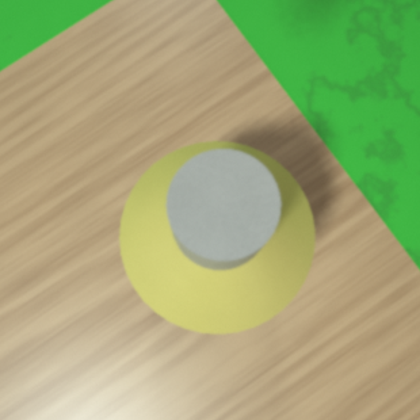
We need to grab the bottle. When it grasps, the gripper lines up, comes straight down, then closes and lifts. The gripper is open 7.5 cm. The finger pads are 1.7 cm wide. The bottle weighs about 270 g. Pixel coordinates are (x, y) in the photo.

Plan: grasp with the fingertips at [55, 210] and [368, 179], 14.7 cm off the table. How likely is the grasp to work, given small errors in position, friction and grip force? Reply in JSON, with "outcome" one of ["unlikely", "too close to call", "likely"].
{"outcome": "unlikely"}
